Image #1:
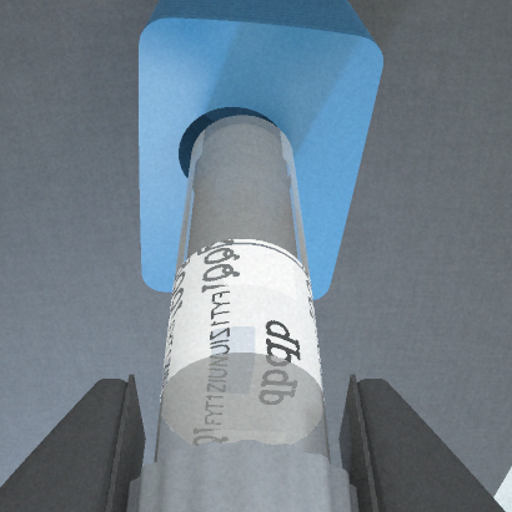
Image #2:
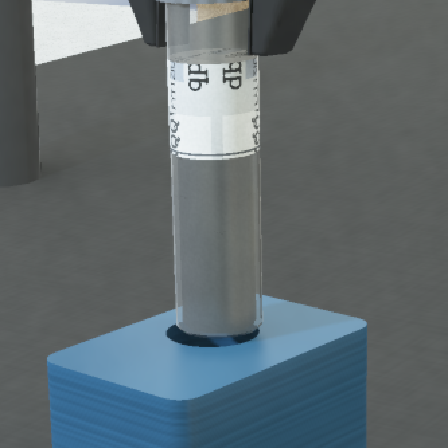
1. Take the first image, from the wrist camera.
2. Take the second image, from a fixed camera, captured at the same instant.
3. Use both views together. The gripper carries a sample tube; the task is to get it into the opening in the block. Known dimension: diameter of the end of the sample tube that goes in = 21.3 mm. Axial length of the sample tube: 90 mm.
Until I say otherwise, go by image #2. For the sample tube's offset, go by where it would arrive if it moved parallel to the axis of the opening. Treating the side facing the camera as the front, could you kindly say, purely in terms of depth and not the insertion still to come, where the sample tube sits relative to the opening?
In front of it
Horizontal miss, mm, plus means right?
2 mm
